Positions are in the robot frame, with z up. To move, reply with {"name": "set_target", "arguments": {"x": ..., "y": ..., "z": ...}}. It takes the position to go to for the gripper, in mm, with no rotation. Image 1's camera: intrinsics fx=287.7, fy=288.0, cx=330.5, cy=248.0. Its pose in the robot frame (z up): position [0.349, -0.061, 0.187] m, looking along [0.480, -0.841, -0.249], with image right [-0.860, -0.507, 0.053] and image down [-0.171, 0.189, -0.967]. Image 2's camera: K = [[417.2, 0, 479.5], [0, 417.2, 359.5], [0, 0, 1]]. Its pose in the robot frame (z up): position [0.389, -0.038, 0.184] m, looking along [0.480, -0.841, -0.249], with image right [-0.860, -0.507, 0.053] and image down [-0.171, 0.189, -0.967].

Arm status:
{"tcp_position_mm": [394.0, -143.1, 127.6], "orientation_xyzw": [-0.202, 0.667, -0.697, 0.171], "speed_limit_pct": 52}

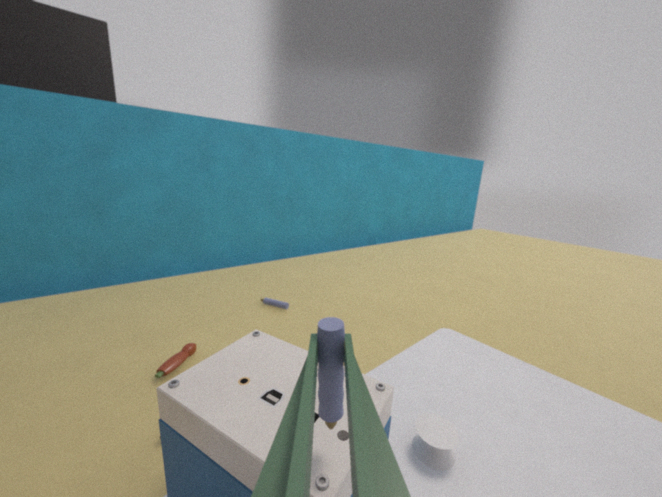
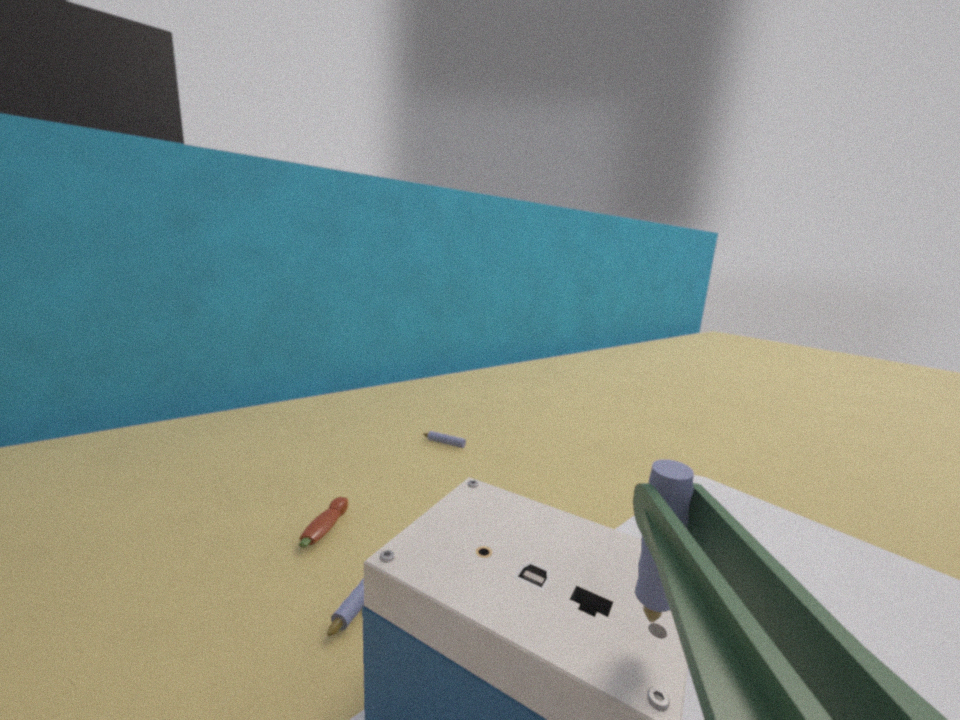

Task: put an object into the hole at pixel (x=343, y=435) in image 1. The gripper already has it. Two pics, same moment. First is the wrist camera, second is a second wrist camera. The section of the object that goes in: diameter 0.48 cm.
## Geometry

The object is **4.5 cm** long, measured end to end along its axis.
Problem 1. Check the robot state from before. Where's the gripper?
[394.0, -143.1, 127.6]
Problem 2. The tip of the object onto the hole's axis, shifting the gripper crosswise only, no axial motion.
{"name": "set_target", "arguments": {"x": 392.0, "y": -150.6, "z": 127.6}}
